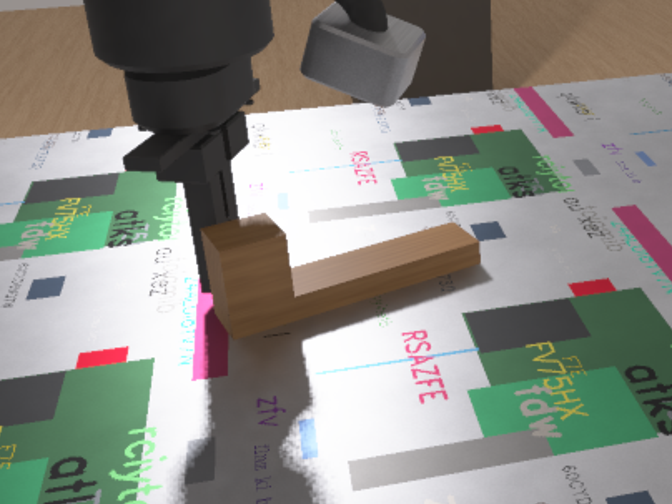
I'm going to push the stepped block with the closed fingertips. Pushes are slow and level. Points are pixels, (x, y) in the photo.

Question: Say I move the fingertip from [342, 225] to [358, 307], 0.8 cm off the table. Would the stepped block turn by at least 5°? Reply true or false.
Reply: true
